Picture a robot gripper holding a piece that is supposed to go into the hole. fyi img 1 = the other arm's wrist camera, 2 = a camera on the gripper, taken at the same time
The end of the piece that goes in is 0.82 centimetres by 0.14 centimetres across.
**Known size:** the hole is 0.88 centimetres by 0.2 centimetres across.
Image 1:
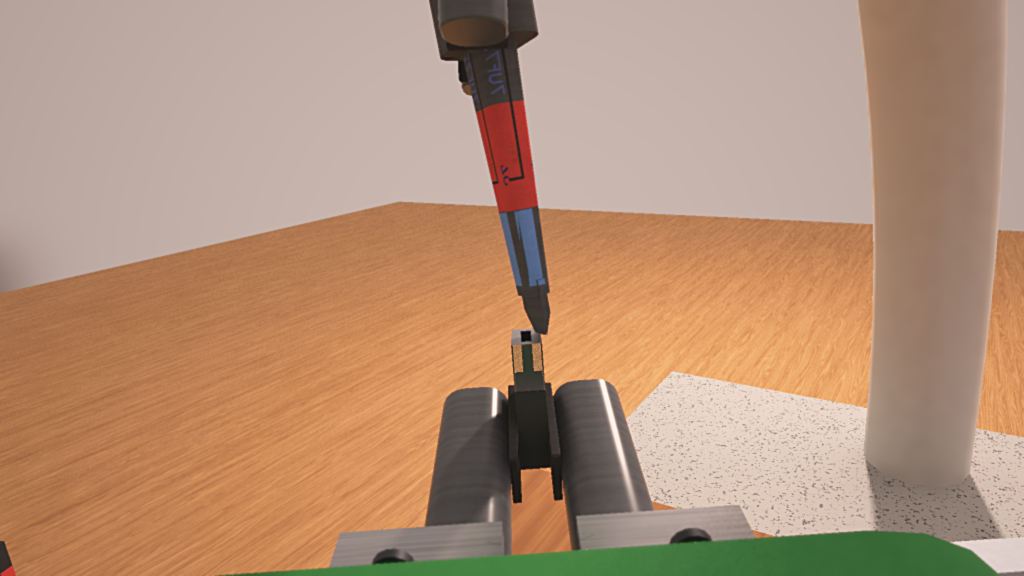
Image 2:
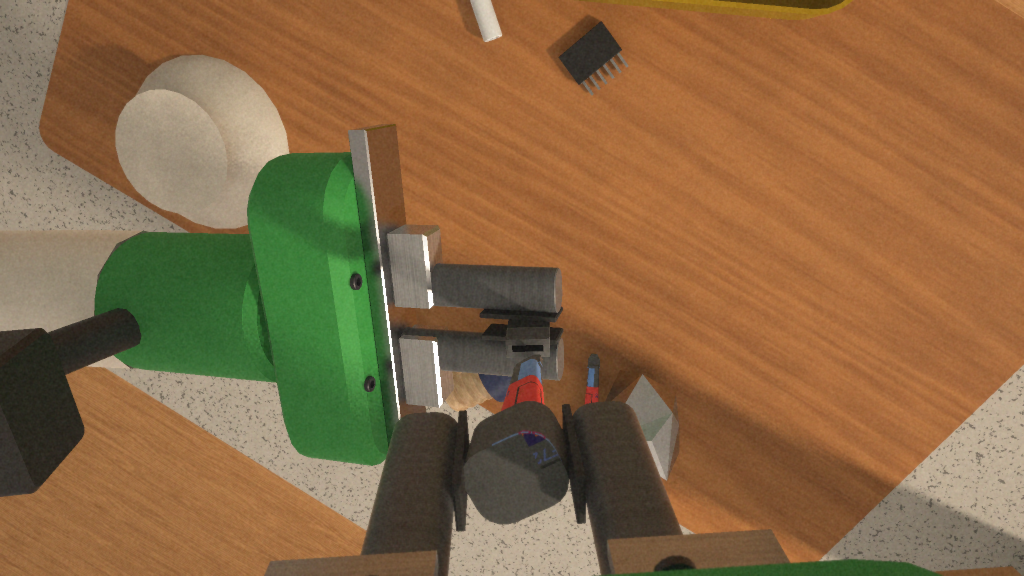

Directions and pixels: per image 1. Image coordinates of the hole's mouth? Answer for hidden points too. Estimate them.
(526, 336)
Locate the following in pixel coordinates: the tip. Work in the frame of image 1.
(541, 333)
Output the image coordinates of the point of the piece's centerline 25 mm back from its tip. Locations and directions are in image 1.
(517, 202)
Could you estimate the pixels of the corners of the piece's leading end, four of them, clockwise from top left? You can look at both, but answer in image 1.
(535, 332), (538, 331), (547, 334), (544, 335)
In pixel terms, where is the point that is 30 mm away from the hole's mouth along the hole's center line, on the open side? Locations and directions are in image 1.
(514, 175)
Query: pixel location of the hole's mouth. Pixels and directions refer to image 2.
(527, 348)
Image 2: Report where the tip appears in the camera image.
(528, 358)
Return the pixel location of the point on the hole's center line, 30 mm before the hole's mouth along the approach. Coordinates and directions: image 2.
(523, 400)
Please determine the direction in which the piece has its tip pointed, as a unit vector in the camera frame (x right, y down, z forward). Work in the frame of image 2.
[0.05, -0.21, 0.98]
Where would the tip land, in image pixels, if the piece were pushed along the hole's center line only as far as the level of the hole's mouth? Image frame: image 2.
(528, 357)
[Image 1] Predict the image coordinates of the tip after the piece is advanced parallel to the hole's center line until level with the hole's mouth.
(541, 334)
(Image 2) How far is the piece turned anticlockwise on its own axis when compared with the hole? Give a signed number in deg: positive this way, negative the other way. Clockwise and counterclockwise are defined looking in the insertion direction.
25
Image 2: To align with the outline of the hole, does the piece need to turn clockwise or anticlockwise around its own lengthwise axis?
clockwise
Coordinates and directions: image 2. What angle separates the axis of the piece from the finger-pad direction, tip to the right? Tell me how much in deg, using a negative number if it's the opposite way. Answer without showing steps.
5
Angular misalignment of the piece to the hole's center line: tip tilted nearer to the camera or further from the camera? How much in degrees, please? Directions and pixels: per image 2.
6° further
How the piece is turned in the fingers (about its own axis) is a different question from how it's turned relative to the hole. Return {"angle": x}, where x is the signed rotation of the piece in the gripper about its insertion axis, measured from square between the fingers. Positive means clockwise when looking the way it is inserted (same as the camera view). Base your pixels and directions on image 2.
{"angle": -25}
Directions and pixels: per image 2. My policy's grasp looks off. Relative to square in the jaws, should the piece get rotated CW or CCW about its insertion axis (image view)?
CW
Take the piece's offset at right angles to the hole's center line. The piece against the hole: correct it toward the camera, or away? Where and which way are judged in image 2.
toward the camera
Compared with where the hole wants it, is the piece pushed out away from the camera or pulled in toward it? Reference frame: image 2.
Pushed out
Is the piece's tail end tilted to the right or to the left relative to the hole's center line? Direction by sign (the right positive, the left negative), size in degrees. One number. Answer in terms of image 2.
-1
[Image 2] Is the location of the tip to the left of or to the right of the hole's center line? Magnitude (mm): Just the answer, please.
0.5 mm right
